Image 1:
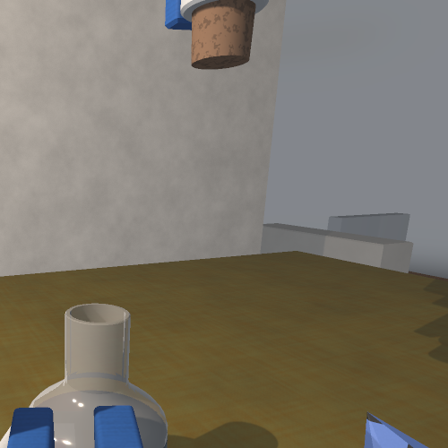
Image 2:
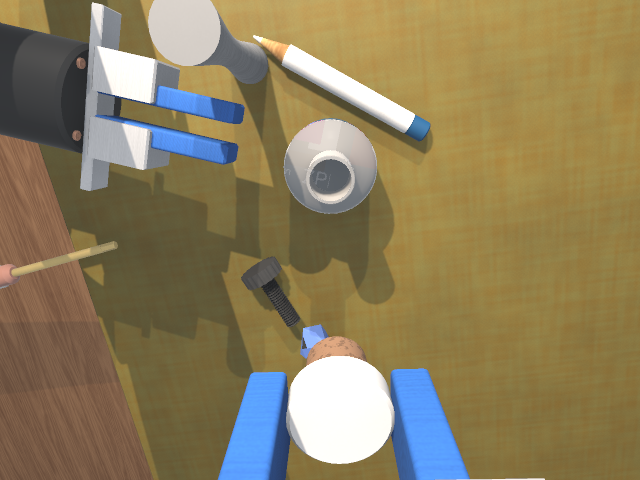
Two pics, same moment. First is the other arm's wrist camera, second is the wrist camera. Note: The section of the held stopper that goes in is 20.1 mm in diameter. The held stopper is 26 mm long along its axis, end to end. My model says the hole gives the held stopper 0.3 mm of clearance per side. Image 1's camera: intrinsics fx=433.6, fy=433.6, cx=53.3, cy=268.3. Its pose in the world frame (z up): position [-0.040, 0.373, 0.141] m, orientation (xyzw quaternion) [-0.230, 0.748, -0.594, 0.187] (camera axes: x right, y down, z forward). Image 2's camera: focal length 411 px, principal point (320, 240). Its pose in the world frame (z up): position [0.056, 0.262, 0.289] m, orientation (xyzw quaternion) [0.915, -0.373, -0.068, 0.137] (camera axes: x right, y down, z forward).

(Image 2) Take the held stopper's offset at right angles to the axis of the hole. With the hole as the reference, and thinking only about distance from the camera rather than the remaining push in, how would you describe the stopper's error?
Further from the camera than the target
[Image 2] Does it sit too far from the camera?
Yes.
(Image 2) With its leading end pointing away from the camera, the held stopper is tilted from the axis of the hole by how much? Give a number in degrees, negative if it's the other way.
0
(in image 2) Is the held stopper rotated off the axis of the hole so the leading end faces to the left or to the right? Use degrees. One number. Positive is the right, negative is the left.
-1
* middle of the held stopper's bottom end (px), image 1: (219, 62)
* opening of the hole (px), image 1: (97, 312)
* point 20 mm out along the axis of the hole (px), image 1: (98, 260)
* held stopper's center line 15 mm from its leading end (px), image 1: (222, 15)
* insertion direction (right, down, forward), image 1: [0.01, 0.97, 0.22]
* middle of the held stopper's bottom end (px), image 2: (336, 362)
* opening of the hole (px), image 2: (330, 180)
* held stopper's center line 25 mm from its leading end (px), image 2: (340, 419)
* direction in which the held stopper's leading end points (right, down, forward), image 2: [0.00, -0.30, 0.95]
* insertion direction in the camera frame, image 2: [0.02, -0.30, 0.95]
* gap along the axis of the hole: 88 mm
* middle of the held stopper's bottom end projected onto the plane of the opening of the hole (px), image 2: (333, 263)
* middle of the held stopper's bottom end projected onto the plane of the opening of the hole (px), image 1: (201, 303)
